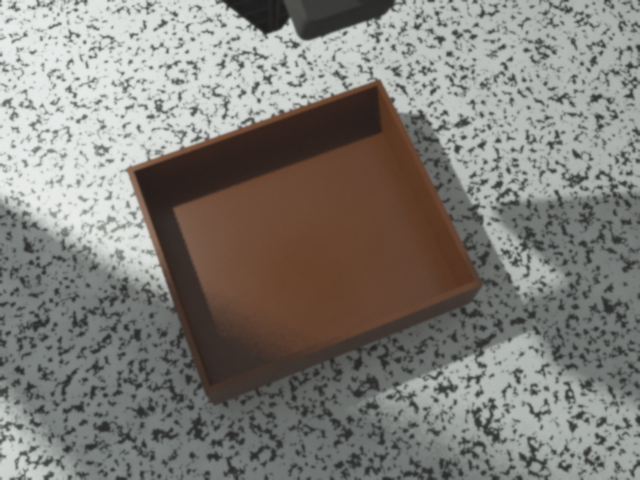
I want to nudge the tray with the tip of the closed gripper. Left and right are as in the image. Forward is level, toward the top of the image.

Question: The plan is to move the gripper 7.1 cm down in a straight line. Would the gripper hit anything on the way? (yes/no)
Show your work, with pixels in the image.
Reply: Path of the gripper's tip: (270, 25) to (276, 96)
Height above the table: 16.0 cm to 8.9 cm
Nothing is in the way.
Answer: no
